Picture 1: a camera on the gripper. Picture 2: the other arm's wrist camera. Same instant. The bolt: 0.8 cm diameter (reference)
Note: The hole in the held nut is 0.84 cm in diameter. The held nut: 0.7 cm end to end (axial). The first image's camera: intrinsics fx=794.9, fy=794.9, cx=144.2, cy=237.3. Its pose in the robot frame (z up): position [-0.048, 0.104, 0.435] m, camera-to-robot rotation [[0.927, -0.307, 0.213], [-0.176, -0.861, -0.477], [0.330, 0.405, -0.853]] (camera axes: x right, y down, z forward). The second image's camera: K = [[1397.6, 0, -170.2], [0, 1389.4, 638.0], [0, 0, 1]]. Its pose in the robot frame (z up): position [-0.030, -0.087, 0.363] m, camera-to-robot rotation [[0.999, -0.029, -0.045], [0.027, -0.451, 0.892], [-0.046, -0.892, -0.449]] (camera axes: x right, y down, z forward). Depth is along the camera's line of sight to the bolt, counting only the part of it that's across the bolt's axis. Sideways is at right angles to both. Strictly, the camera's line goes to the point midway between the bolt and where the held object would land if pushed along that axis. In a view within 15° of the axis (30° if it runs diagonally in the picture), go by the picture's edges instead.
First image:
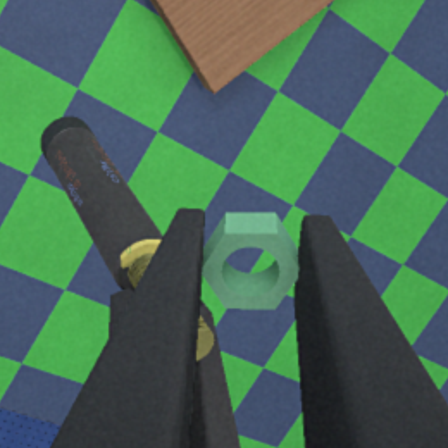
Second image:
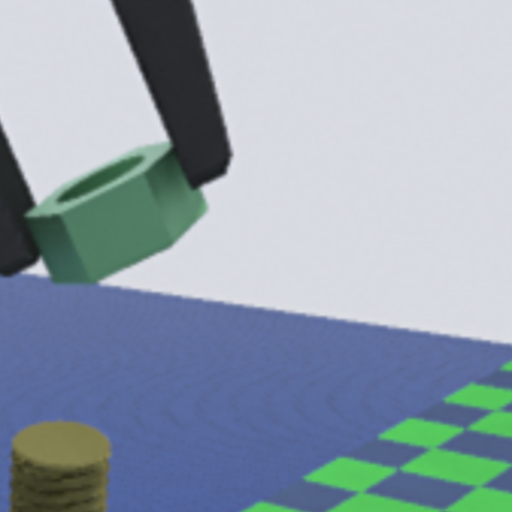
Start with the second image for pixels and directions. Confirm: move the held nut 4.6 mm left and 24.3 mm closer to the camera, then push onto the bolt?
No. Swing the held nut's tail end 27° right and 7° closer to the camera, pivoting on its leading end. Then make that move, and guide it straight on.
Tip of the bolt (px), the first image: [194, 346]
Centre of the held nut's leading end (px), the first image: [250, 249]
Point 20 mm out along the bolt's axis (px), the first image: [246, 429]
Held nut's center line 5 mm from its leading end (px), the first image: [250, 265]
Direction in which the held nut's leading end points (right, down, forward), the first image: [0.11, -0.47, 0.88]
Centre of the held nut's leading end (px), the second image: [130, 249]
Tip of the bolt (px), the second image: [60, 442]
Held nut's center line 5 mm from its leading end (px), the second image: [108, 198]
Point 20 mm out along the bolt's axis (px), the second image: [74, 190]
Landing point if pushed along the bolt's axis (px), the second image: [125, 318]
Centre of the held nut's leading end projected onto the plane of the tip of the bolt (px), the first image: [231, 226]
